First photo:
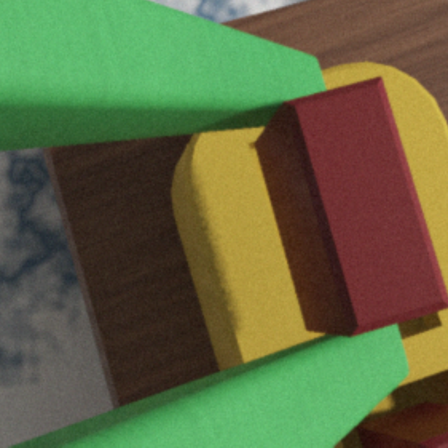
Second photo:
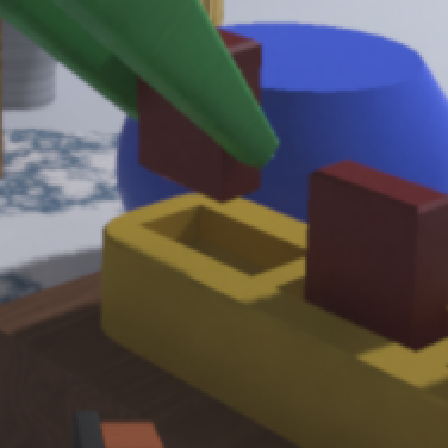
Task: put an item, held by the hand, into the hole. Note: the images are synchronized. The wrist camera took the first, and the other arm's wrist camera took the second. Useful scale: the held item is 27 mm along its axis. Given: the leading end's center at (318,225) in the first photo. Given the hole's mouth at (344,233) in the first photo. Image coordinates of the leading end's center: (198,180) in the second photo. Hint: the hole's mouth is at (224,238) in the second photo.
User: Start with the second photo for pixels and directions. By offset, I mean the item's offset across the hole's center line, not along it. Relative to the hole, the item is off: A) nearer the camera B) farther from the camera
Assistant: A
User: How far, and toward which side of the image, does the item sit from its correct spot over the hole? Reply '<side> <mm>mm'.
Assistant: left 5mm
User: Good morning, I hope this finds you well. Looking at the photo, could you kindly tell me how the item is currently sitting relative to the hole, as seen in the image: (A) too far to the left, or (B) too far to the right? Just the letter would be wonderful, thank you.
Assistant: A
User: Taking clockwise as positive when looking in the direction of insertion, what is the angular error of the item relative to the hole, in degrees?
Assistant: 1.7°
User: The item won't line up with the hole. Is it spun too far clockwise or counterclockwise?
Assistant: It's spun 1.7° too far clockwise.
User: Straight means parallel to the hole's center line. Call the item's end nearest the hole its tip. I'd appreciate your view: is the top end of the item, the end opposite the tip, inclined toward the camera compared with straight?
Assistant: Yes
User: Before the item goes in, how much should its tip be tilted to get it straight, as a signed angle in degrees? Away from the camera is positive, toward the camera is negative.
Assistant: -3.4°
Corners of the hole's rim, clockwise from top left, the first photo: (248,143), (368,108), (442,326), (318,368)
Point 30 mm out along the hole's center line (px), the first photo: (420,200)
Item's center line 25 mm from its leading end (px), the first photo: (364,203)
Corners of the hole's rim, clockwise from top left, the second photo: (138,224), (200,204), (316,253), (252,277)
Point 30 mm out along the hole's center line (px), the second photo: (229,71)
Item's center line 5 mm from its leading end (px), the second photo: (198,152)
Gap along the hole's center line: 12 mm
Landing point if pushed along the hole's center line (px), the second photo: (196,243)
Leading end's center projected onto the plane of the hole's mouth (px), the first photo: (298,235)
